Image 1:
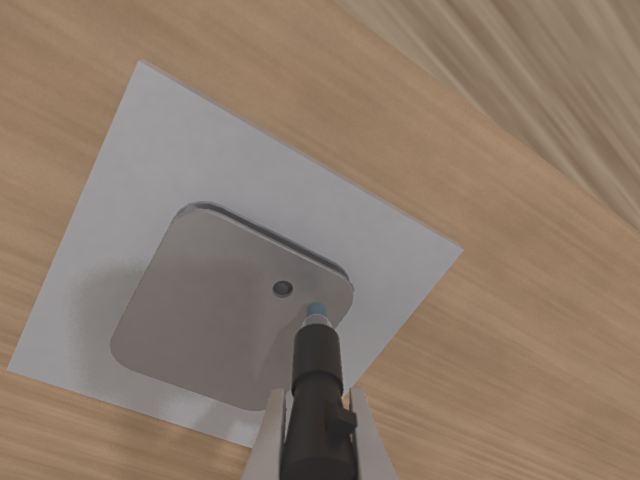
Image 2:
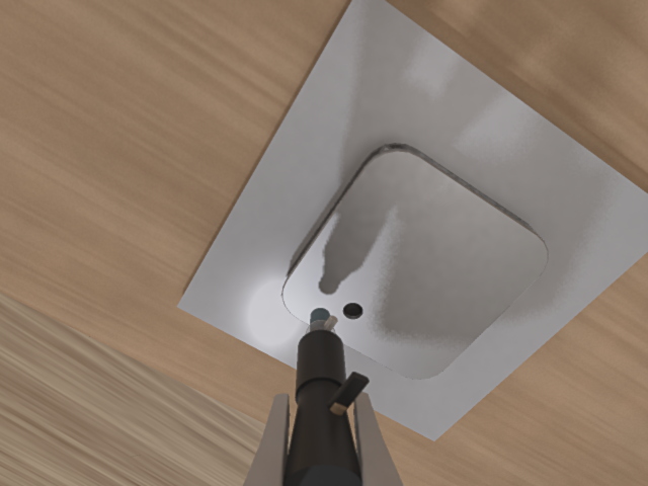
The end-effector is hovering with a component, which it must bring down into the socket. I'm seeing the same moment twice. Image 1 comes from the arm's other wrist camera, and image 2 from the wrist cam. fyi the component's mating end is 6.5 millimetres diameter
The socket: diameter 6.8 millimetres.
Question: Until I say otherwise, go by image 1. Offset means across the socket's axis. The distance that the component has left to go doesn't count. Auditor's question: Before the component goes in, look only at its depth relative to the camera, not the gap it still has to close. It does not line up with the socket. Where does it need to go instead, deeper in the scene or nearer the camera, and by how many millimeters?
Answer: Nearer the camera, 4.0 mm
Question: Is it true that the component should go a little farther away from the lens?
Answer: No
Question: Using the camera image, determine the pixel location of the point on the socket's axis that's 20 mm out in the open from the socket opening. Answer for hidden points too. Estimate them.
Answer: [284, 326]
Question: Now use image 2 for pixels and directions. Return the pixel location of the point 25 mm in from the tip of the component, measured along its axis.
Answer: [321, 370]
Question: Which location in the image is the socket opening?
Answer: [353, 311]
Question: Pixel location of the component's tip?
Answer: [320, 315]
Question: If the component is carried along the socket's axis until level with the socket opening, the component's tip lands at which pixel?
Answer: [322, 301]
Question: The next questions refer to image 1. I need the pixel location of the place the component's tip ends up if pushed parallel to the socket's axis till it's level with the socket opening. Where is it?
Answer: [314, 296]
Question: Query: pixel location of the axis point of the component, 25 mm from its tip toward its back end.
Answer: [317, 364]
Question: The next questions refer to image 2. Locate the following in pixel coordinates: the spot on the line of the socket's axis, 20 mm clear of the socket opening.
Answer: [352, 350]
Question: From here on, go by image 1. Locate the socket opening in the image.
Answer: [282, 289]
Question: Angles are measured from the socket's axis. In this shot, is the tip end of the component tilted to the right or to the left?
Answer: It's tilted to the right.
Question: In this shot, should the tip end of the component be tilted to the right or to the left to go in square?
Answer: It should be tilted to the left.
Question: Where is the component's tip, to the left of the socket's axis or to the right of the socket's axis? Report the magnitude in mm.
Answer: 10.1 mm right
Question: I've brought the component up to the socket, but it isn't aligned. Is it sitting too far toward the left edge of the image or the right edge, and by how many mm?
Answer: The right edge, 10.1 mm
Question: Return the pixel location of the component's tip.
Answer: [316, 309]
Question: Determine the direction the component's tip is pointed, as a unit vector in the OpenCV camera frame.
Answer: [-0.02, -0.44, 0.90]
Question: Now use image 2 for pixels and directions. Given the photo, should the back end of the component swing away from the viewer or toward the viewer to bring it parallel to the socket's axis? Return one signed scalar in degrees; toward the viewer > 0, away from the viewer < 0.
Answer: 0
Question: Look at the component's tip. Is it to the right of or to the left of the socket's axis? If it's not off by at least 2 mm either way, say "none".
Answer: Left
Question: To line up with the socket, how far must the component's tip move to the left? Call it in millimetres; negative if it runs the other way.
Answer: -10.5
